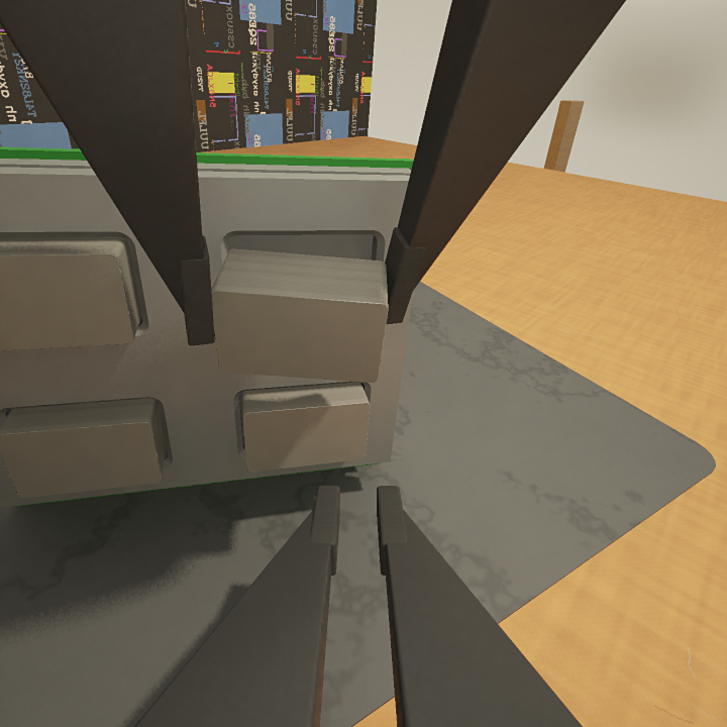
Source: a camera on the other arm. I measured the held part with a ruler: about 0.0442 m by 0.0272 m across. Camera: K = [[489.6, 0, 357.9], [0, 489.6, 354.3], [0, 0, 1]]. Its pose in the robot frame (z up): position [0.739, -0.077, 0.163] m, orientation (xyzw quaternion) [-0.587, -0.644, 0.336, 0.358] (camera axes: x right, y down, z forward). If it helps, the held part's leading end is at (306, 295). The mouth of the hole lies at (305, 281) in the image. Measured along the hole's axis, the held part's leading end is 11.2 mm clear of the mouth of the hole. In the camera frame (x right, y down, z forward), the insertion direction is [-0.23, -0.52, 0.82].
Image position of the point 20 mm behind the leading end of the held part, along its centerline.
(299, 337)

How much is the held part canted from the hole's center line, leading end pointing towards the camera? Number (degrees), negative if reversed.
+5

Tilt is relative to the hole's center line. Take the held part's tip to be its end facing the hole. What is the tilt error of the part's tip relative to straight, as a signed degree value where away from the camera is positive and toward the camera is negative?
-5°

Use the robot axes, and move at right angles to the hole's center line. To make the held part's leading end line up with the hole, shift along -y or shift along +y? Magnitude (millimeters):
+y, 1.1 mm

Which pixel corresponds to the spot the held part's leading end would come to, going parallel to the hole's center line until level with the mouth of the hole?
(301, 280)

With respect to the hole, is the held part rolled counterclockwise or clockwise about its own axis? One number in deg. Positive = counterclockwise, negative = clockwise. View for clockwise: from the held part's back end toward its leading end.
0

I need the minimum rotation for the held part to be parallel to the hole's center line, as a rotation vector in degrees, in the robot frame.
[3, -9, 13]

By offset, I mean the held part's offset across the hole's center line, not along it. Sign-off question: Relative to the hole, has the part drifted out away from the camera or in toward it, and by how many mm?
In toward the camera, 0.8 mm

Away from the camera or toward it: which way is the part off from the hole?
toward

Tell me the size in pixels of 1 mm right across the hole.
3.2

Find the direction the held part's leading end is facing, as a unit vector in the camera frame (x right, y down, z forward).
[0.02, -0.65, 0.76]
